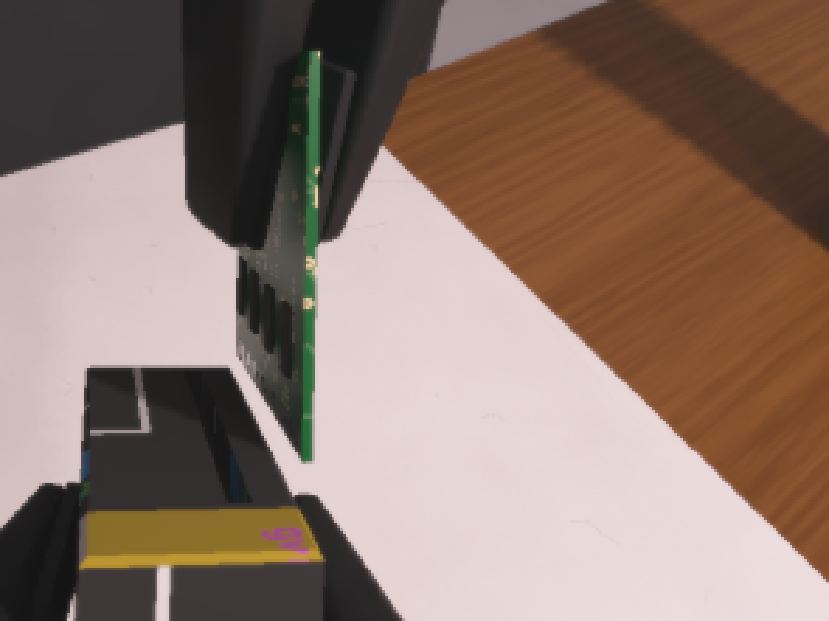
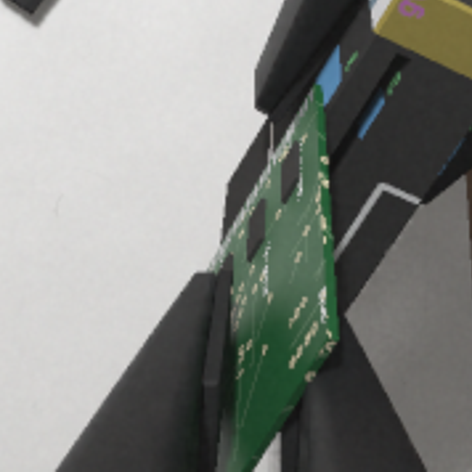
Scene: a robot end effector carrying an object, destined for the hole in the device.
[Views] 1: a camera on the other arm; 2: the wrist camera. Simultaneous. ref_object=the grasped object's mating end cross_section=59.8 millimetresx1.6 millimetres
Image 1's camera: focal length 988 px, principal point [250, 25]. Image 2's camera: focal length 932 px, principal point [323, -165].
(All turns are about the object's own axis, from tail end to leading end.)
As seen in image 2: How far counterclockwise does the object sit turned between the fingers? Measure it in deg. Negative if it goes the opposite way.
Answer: -24
